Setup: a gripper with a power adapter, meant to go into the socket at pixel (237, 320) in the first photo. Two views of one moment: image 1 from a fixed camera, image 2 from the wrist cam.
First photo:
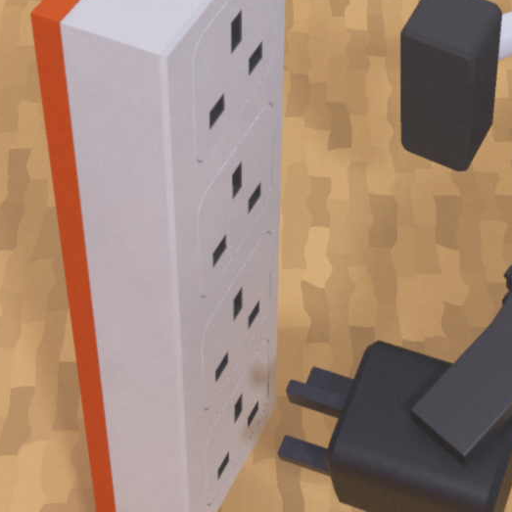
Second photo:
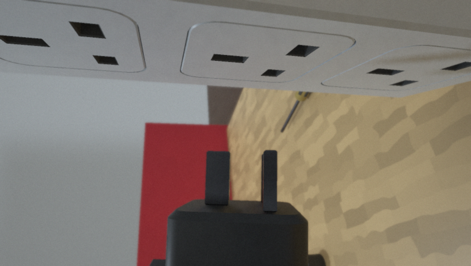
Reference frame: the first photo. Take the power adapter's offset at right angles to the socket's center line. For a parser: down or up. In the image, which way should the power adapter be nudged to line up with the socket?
up
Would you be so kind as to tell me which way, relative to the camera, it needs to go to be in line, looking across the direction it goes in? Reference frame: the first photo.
Away from the camera
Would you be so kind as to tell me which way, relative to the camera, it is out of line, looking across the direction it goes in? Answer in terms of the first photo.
Toward the camera
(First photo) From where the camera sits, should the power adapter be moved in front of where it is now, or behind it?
behind
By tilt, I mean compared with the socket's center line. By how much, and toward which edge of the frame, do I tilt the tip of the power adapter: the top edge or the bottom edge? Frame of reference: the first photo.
2.4° toward the top edge
